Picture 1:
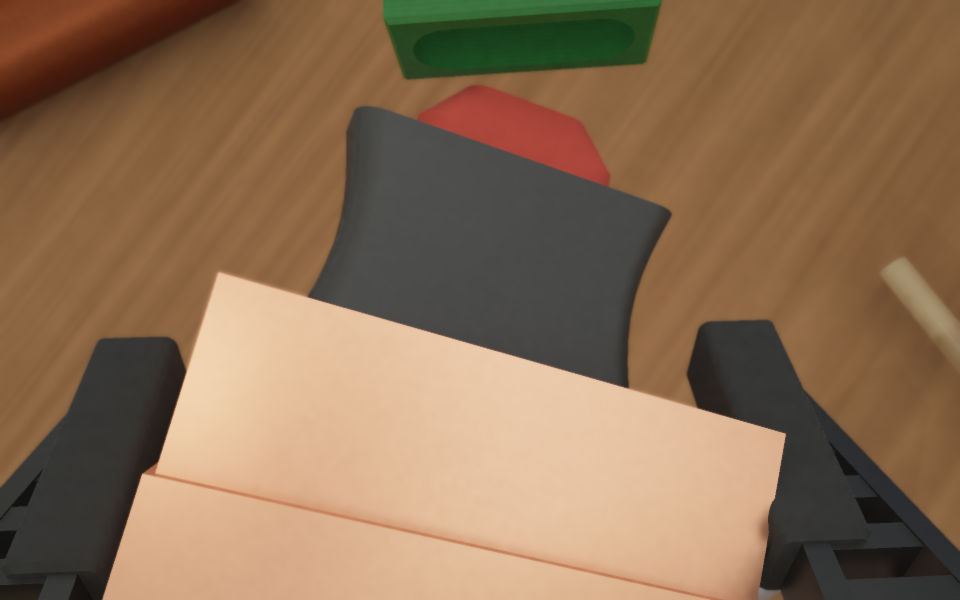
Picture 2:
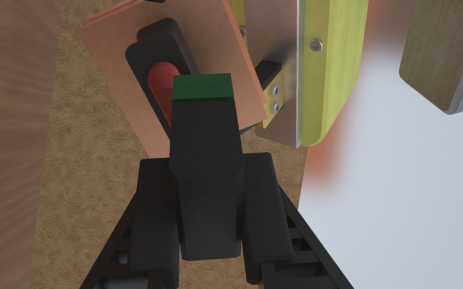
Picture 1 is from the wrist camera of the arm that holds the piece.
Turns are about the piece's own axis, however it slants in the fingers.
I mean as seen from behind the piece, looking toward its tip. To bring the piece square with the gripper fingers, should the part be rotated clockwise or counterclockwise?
counterclockwise
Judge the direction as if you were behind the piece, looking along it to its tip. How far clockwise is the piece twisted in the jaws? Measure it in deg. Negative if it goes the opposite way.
14.0
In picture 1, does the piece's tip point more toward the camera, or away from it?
away
